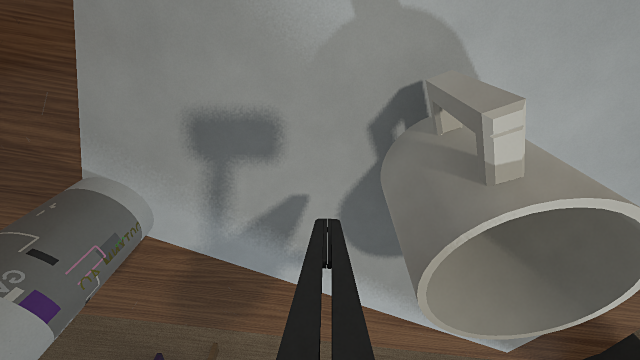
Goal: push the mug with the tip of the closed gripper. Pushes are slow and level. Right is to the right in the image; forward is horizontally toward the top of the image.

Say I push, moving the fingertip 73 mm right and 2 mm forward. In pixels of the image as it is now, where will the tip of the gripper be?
(482, 223)

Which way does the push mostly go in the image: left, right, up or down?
right

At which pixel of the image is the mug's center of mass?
(466, 196)

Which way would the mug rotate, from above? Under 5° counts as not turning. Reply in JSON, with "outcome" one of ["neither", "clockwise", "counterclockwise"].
{"outcome": "neither"}
